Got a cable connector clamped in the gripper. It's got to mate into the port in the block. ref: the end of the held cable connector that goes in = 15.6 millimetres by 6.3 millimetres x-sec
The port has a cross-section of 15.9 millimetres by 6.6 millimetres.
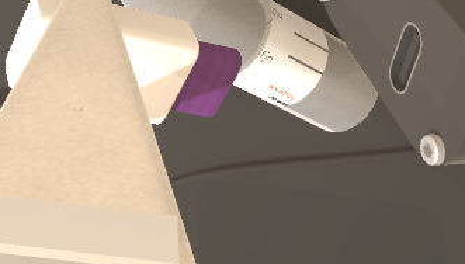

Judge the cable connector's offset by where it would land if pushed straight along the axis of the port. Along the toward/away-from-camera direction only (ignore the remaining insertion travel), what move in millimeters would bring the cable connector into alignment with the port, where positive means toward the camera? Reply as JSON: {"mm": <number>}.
{"mm": -3.7}
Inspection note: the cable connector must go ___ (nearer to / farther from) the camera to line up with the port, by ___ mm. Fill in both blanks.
Farther from, 3.7 mm
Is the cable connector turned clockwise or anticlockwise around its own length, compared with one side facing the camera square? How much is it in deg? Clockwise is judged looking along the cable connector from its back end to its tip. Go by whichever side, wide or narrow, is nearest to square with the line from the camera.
32.0° clockwise
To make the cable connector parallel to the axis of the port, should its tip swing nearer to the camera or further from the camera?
nearer
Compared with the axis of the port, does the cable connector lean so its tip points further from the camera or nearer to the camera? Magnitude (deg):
12.1° further
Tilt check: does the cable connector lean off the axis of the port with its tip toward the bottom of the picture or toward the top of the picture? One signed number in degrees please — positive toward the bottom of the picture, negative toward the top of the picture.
13.8
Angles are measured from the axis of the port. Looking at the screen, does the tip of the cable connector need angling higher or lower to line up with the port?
Higher
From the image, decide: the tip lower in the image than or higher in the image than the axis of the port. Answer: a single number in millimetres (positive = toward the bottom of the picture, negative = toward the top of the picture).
2.6
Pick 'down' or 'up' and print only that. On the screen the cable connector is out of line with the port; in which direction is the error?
down
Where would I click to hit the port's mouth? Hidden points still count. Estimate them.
(405,58)
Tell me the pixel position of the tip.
(222,83)
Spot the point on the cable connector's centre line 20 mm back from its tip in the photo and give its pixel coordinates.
(131,64)
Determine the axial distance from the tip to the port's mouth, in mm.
40.6
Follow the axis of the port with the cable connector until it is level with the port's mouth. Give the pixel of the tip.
(416,70)
